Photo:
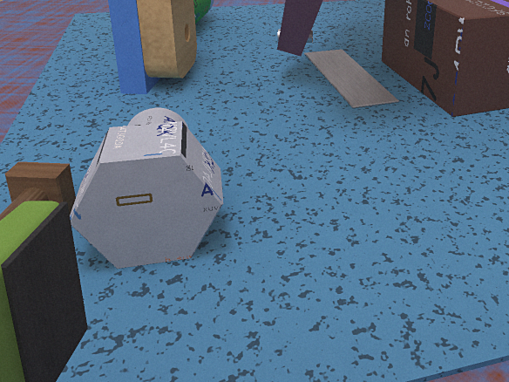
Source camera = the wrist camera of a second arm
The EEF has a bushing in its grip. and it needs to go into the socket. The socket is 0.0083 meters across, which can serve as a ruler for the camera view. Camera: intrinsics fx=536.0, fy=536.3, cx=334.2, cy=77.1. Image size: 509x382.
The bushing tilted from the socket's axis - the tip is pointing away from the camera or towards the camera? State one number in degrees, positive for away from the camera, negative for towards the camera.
0

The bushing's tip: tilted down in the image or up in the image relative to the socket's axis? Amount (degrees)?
0 degrees
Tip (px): [278, 35]
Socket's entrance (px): [187, 32]
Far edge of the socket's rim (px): [189, 32]
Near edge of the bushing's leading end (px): [277, 35]
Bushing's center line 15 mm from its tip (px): [309, 36]
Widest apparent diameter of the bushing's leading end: 13 px
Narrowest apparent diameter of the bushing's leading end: 1 px
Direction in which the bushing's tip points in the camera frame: [-1.00, -0.03, 0.01]
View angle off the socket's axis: 74 degrees
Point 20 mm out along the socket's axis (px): [229, 33]
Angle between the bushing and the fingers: 75 degrees
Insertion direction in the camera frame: [-1.00, -0.03, 0.01]
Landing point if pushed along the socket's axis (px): [187, 33]
